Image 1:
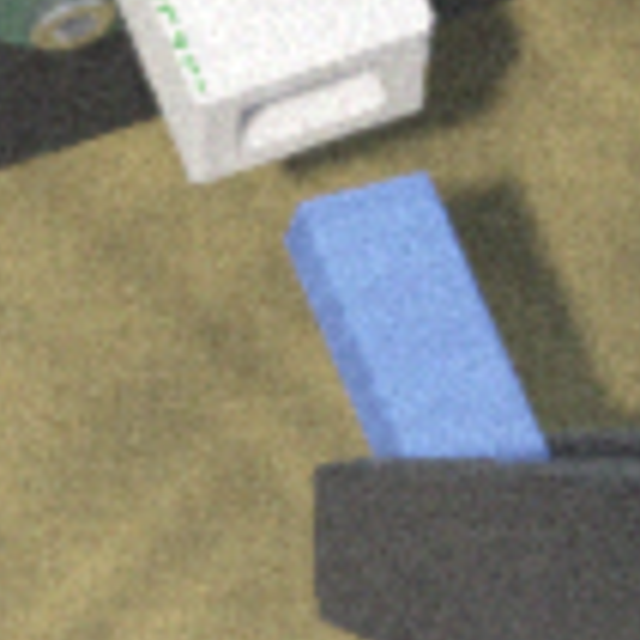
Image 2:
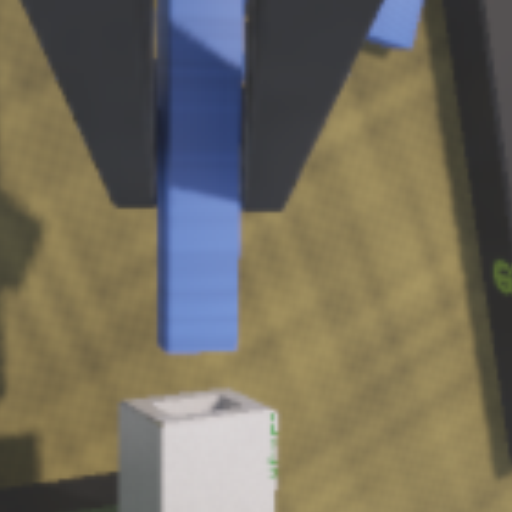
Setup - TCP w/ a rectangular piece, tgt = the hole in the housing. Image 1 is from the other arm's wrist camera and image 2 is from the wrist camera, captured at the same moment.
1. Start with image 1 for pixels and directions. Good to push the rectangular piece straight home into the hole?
No. Turn the rectangular piece 12.0° anticlockwise, as seen from its rear end. Then guide it straight in.
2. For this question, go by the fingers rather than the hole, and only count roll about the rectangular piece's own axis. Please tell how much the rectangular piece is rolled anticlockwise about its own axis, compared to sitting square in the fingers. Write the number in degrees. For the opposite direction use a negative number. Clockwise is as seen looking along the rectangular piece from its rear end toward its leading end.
+16.3
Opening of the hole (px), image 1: [313, 106]
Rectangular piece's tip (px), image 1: [356, 207]
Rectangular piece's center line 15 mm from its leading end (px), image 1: [458, 447]
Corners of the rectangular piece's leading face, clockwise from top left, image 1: [300, 203], [429, 171], [410, 211], [282, 243]
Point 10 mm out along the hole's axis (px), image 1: [379, 261]
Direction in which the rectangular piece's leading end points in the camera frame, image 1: [-0.36, -0.82, 0.45]
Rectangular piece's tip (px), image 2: [197, 347]
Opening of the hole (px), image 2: [197, 404]
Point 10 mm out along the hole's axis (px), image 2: [198, 314]
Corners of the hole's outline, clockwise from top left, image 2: [149, 403], [221, 394], [246, 406], [173, 415]
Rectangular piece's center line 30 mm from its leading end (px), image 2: [200, 55]
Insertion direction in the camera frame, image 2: [-0.04, 0.94, 0.34]
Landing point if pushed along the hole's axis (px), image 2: [196, 404]
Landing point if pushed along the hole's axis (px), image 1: [313, 108]
